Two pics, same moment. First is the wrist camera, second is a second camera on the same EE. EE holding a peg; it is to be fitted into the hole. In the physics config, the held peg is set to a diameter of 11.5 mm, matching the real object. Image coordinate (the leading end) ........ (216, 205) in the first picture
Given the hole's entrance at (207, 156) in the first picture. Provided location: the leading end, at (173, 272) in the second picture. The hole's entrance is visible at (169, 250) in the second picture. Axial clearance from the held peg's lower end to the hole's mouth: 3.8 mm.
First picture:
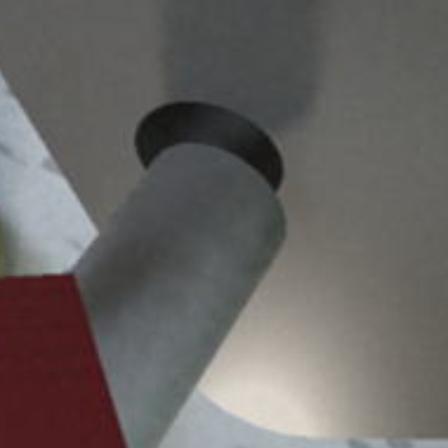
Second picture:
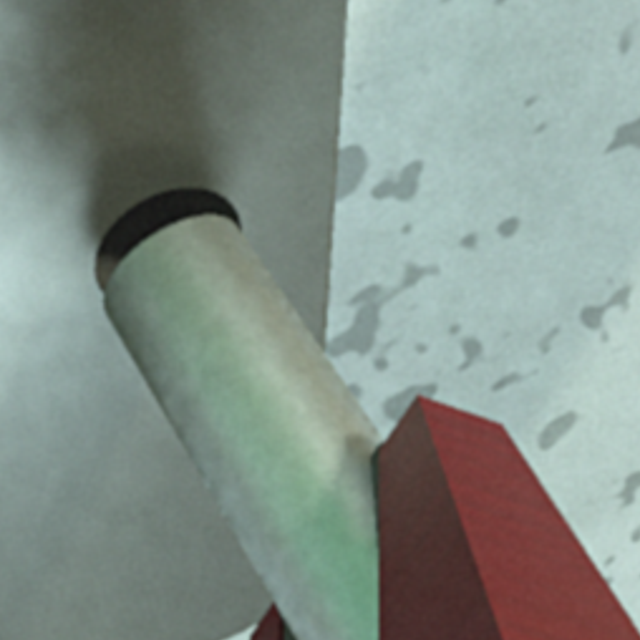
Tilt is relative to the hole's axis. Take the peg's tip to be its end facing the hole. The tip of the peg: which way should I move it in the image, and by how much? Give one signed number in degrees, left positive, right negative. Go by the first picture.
13°
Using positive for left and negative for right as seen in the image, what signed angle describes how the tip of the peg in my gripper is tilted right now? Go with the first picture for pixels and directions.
-13°
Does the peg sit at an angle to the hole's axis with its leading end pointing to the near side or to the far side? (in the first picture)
far side
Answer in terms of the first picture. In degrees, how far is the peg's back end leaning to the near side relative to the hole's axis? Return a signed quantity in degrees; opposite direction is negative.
4
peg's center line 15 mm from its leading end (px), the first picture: (125, 336)
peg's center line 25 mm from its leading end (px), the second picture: (357, 560)
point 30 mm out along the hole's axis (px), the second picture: (335, 566)
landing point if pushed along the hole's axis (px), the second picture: (155, 238)
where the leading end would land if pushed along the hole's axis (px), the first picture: (227, 169)
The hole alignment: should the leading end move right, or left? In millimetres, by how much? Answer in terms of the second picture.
right, 0.5 mm
